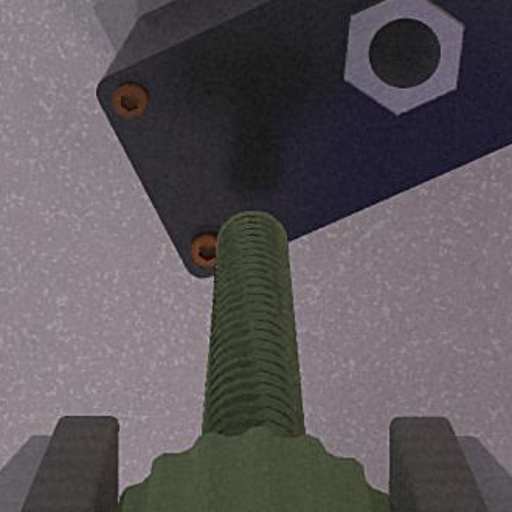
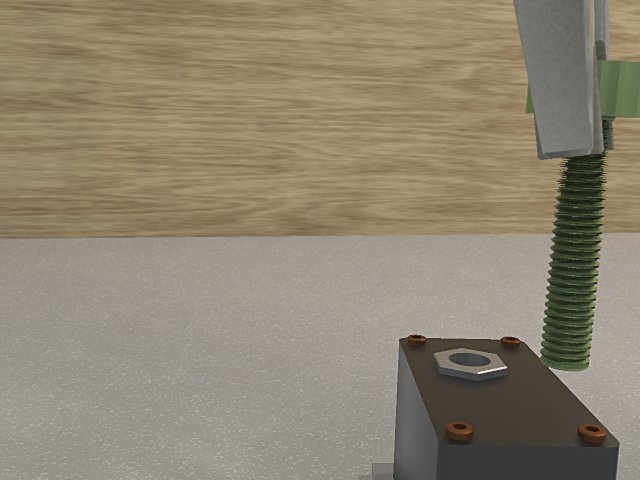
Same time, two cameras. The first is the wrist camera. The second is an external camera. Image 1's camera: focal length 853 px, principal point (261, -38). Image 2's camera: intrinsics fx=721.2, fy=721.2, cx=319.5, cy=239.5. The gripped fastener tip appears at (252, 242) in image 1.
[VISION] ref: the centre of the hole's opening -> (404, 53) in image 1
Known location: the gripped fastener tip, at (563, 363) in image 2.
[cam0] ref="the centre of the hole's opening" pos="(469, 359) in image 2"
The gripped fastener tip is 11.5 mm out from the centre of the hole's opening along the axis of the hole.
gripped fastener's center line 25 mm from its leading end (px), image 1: (252, 334)
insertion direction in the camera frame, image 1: [0.00, -0.16, 0.99]
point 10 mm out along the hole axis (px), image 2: (471, 327)
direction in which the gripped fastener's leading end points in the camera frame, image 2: [-0.04, 0.99, 0.16]
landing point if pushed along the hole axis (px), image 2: (560, 408)
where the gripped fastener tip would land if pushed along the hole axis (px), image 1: (252, 210)
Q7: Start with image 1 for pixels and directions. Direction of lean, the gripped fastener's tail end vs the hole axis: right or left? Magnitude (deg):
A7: 0°
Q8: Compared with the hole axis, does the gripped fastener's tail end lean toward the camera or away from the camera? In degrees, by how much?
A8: 1° away
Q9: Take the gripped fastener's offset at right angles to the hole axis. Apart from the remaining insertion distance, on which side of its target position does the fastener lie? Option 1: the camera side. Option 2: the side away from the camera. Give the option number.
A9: 2
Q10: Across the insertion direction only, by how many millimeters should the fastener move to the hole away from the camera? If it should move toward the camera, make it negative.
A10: -22.3 mm
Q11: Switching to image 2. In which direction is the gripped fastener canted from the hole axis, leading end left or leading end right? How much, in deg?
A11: 1° left
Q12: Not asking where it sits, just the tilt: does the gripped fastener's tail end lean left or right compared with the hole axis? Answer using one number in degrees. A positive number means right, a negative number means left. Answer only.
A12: +1
